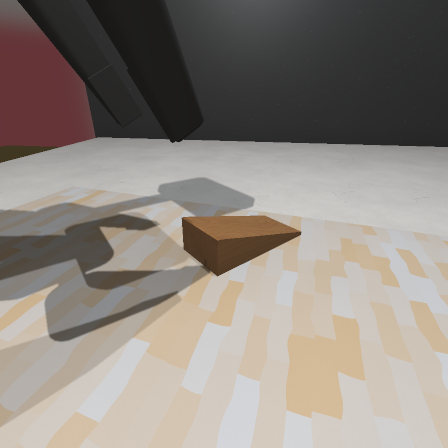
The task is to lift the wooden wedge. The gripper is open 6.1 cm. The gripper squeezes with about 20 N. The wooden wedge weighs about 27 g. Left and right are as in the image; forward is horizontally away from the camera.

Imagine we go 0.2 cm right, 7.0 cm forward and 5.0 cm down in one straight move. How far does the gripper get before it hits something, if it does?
All the way
